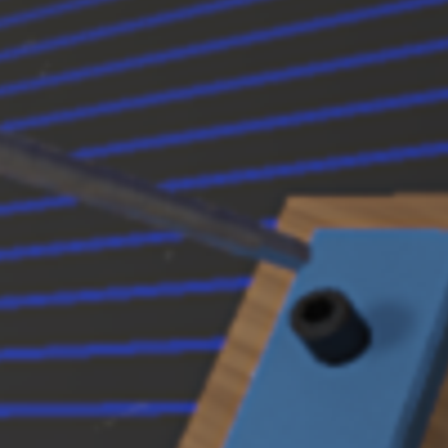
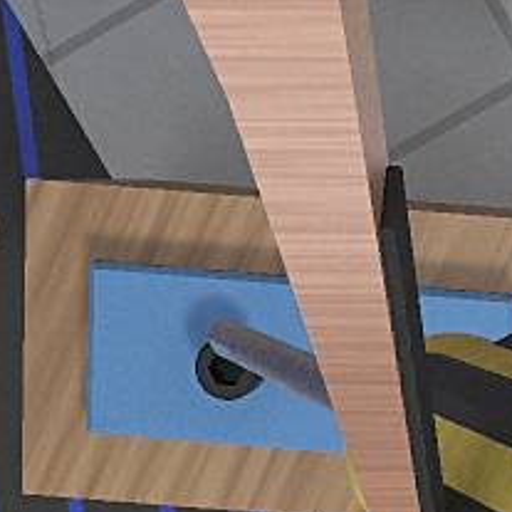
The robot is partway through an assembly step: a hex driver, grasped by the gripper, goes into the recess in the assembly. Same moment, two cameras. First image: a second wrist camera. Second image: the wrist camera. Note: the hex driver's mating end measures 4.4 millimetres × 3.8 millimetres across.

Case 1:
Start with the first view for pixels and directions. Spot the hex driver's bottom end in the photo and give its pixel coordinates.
(297, 254)

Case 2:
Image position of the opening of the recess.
(317, 310)

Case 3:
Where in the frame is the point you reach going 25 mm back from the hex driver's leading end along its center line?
(162, 207)

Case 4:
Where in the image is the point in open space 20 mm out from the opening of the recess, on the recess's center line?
(239, 206)

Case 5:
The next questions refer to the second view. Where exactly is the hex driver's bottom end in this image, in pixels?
(224, 336)

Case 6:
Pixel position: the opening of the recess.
(226, 369)

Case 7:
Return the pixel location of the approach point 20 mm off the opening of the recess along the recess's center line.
(189, 386)

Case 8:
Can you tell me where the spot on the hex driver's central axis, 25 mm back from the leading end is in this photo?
(290, 367)

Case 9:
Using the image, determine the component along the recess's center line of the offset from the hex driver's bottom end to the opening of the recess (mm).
14.3

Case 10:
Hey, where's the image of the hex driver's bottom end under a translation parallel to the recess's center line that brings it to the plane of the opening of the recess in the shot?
(248, 327)

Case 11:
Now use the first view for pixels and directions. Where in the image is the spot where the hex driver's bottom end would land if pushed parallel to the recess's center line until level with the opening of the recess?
(352, 330)

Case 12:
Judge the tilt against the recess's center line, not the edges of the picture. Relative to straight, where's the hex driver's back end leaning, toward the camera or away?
It's leaning toward the camera.

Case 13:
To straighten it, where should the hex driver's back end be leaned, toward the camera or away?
It should be leaned away from the camera.

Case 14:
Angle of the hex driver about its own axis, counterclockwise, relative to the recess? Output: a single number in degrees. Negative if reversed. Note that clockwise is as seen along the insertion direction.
5

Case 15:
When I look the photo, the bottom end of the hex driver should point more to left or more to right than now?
left

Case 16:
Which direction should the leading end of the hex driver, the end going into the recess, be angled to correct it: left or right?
left

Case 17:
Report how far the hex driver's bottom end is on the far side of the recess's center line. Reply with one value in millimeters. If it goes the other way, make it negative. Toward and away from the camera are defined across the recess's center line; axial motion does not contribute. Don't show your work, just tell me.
-5.6

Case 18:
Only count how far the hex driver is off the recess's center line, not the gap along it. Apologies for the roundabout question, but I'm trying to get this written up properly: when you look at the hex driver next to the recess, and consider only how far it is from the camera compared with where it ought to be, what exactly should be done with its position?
Move it farther from the camera
